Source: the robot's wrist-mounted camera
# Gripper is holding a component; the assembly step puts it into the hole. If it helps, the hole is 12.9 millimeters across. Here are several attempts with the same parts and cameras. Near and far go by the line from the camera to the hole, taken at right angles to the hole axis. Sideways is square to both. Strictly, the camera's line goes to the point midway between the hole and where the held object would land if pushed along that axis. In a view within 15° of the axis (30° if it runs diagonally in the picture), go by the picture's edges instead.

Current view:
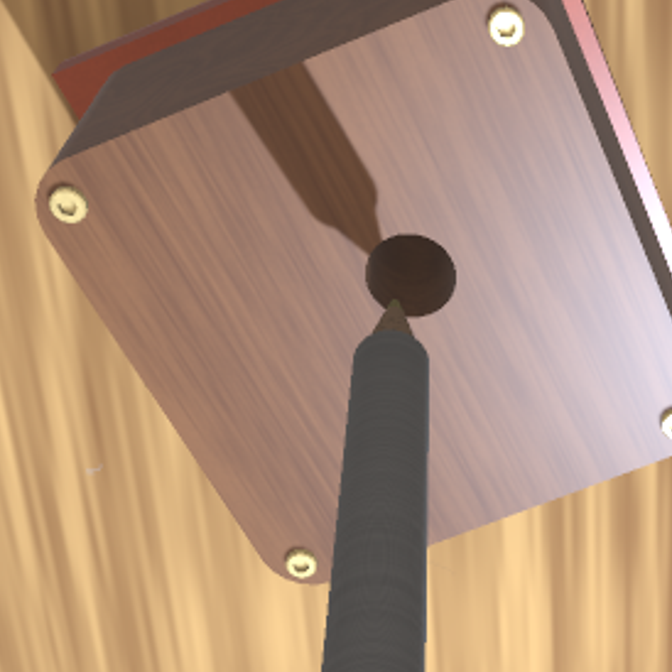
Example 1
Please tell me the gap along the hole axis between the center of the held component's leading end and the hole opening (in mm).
6 mm

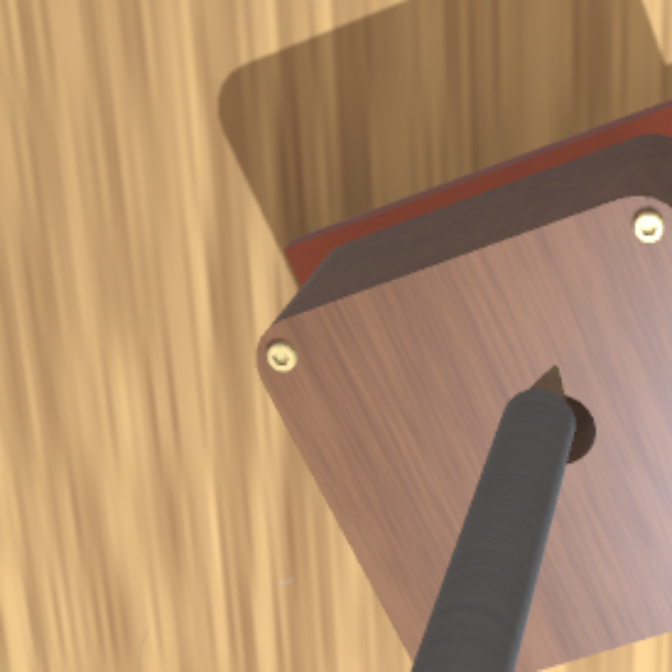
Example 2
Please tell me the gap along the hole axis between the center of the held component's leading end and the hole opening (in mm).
26 mm

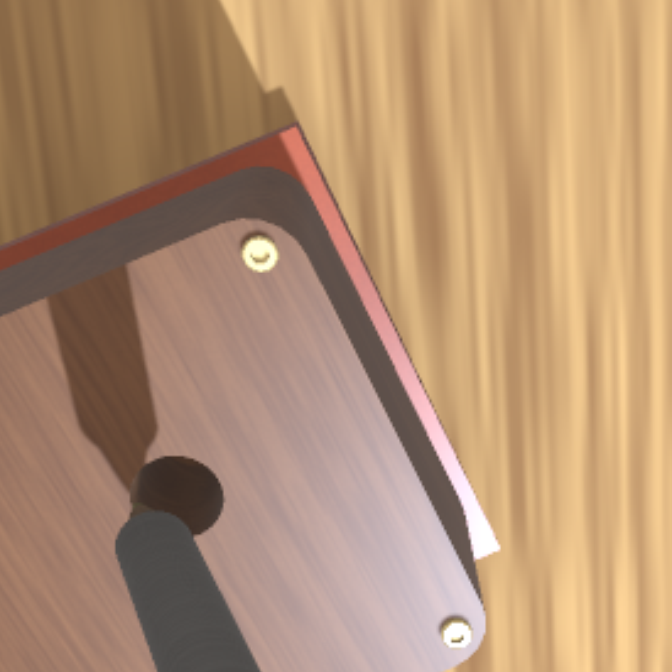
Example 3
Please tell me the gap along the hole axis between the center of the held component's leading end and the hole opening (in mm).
2 mm

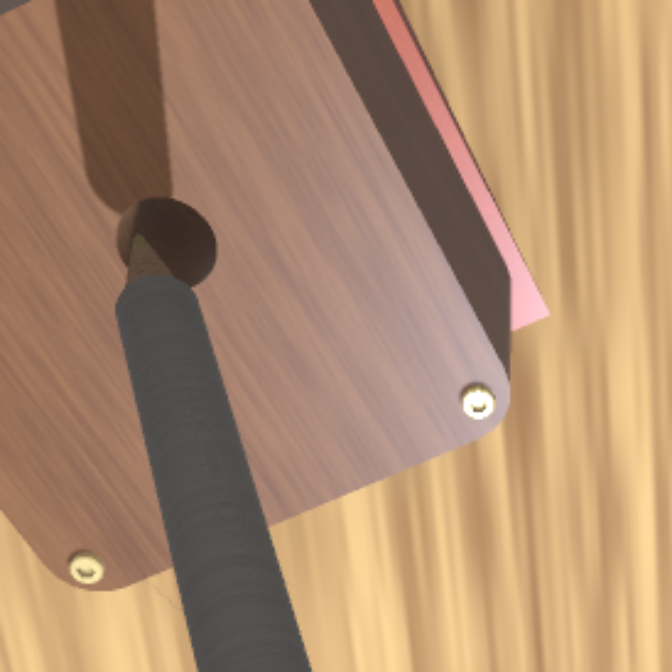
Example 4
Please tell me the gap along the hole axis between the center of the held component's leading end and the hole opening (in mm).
2 mm

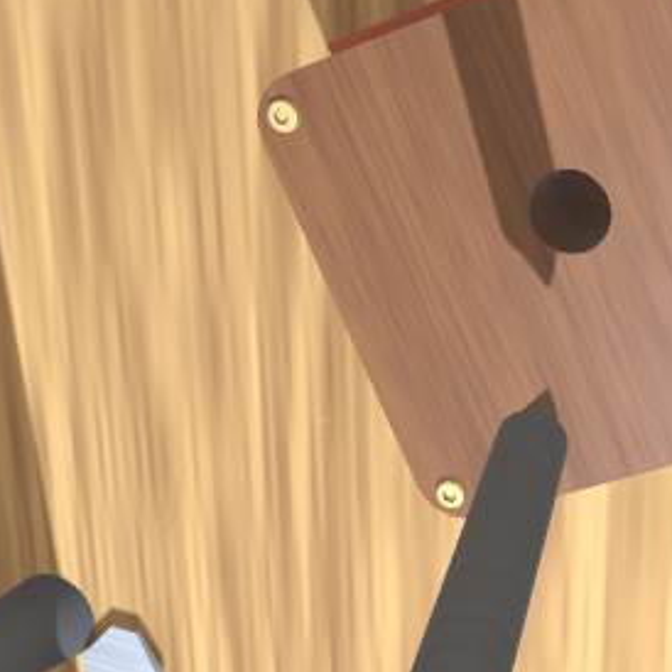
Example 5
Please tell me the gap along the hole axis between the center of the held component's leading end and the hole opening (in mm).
20 mm

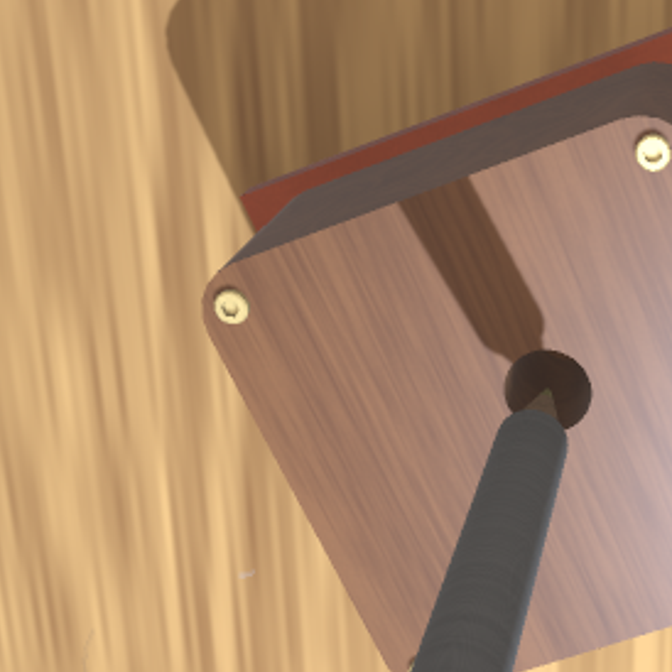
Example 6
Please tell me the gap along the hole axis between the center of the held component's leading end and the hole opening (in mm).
0 mm

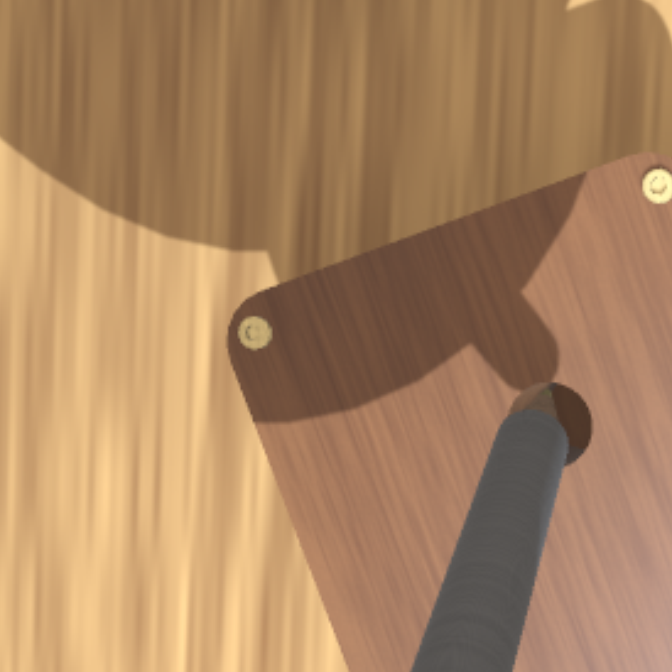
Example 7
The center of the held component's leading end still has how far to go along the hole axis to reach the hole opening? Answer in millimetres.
Unclear from nearly end-on: roughly 0 to 18 mm. A look from the side would settle it.
